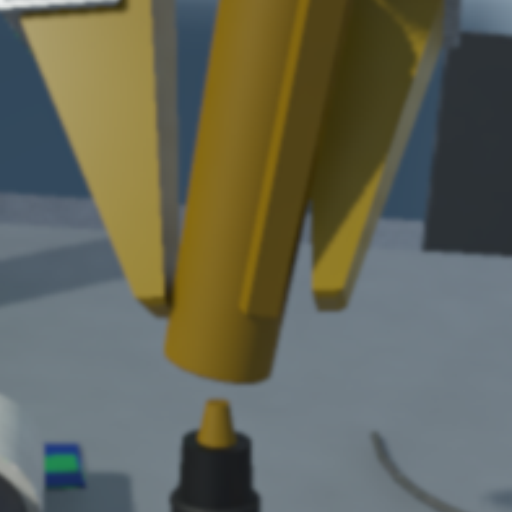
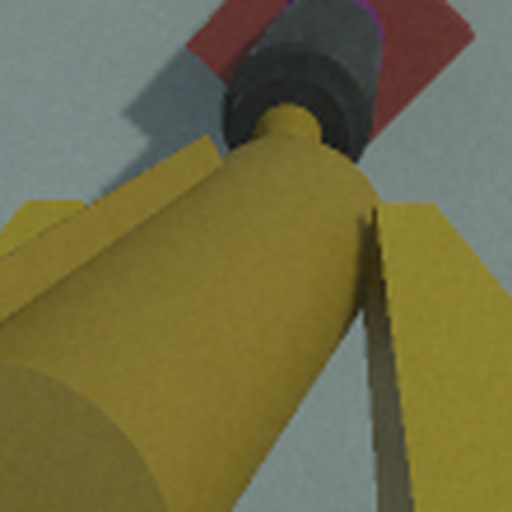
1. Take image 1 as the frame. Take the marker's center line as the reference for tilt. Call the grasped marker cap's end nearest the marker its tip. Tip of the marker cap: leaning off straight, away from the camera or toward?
Away

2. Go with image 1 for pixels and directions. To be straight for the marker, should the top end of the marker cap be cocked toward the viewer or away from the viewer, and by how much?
Away from the viewer, 2°

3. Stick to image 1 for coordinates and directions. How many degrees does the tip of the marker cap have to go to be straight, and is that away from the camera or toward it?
2°, toward the camera

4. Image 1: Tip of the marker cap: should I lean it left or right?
Right.

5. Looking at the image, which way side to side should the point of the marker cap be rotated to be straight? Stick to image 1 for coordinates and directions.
Right

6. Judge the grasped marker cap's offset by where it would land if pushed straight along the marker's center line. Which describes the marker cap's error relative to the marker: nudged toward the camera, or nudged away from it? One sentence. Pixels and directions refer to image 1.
It's nudged away from the camera.

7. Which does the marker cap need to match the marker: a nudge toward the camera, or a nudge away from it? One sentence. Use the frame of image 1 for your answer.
It needs a nudge toward the camera.
